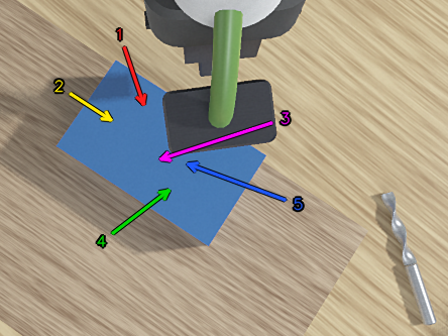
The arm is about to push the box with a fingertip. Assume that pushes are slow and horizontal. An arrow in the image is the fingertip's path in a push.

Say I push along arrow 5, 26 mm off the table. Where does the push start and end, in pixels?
From (284, 199) to (188, 164)

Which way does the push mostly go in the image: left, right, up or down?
left

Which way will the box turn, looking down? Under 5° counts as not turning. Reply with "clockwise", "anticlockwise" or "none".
none
